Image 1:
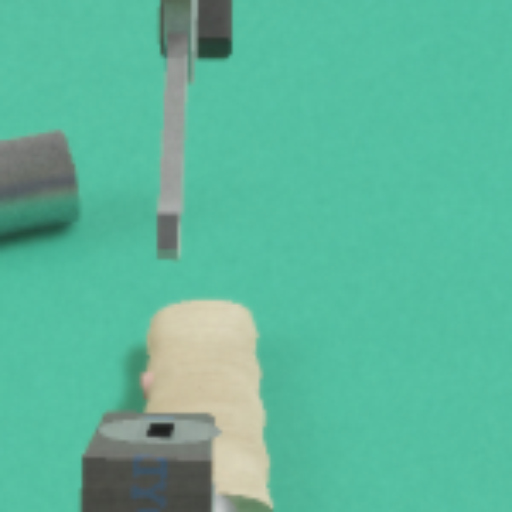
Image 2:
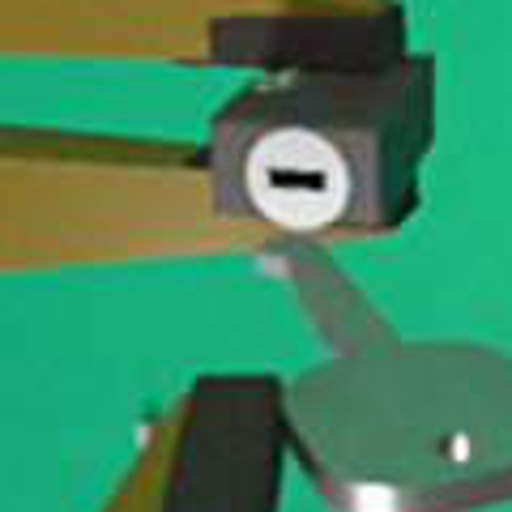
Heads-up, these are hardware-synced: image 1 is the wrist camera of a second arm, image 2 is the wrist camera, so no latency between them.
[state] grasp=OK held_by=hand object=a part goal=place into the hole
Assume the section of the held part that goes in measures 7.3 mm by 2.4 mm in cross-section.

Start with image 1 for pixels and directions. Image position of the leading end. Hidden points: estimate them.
(167, 254)

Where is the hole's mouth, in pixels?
(160, 430)

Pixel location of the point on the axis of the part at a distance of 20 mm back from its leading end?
(174, 112)

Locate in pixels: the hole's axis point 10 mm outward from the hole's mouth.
(161, 339)

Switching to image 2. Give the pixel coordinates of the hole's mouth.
(297, 179)

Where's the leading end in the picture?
(278, 245)

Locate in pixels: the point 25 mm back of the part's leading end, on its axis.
(356, 341)

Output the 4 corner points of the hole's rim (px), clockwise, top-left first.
(267, 167), (326, 171), (327, 192), (268, 187)

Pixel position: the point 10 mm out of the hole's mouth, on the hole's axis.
(272, 210)

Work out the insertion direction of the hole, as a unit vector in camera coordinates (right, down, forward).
[0.23, -0.25, 0.94]

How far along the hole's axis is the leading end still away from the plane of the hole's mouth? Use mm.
18.9 mm

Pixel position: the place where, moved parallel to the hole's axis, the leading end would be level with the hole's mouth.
(324, 184)

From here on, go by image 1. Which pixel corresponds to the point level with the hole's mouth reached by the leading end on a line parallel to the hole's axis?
(165, 424)

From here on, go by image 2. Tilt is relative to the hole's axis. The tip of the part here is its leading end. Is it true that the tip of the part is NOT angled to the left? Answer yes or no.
no

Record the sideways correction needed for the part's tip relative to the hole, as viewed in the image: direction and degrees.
Right, 36°

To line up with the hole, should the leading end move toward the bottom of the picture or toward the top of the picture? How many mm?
0.3 mm up

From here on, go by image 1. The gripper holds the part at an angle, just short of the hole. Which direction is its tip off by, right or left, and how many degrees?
Left, 2 degrees

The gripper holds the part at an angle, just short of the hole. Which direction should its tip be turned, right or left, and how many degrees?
Right, 2 degrees
